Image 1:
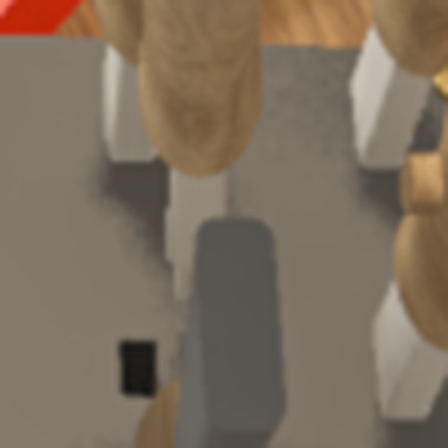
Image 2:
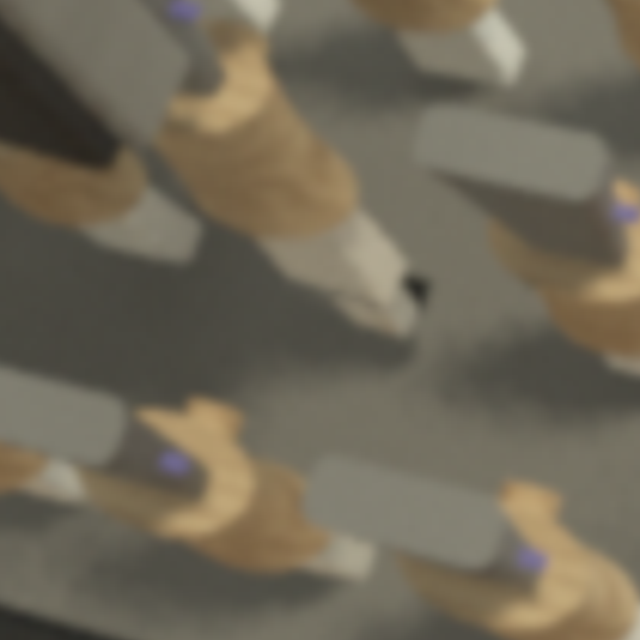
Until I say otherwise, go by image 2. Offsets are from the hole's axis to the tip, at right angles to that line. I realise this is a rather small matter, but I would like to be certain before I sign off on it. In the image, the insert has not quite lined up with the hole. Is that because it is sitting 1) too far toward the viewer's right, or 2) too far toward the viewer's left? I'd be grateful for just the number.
1
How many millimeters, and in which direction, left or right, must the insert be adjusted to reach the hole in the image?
3 mm, left
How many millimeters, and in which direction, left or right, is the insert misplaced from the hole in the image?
3 mm, right
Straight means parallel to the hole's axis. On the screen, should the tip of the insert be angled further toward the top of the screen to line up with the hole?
Yes
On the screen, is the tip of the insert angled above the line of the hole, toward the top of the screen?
No
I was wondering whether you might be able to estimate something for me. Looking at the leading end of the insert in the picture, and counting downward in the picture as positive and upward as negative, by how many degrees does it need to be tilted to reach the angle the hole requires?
-6°
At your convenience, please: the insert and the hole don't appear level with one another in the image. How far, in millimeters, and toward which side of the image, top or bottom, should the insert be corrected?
Toward the top, 7 mm
